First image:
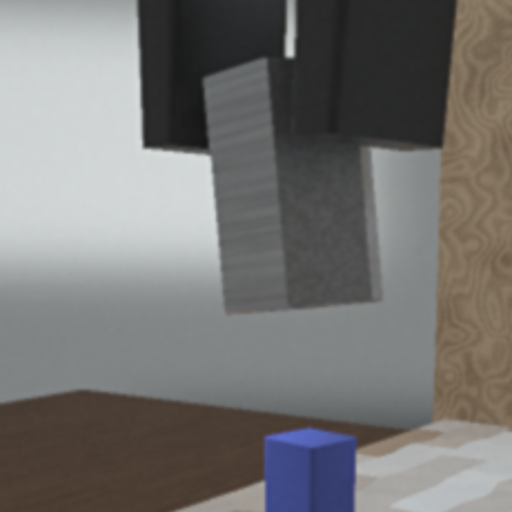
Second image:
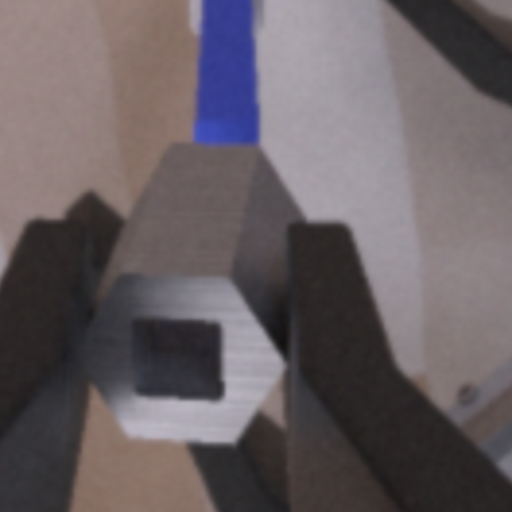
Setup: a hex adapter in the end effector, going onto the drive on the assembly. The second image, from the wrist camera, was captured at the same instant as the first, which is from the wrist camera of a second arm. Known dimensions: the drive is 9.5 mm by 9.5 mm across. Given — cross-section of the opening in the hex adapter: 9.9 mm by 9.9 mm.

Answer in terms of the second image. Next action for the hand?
Swing the hex adapter's rear end 7° right, pivoting on its leading end. Roll it 2° clockwise, as seen from its rear end. Move the hex adapter 1.2 mm right. Then slide it straight on.
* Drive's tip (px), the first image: [310, 437]
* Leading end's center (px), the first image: [306, 308]
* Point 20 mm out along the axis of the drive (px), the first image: [312, 295]
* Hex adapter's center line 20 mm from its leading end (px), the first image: [293, 163]
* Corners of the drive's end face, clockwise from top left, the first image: [263, 437], [309, 428], [358, 437], [312, 447]
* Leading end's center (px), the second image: [217, 212]
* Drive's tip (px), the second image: [227, 151]
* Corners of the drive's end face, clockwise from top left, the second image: [194, 121], [260, 121], [259, 181], [194, 180]
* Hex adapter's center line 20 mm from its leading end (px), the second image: [194, 298]
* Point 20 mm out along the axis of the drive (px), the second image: [227, 220]
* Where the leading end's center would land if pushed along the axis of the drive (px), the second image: [218, 151]
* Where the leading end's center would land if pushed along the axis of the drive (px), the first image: [304, 436]
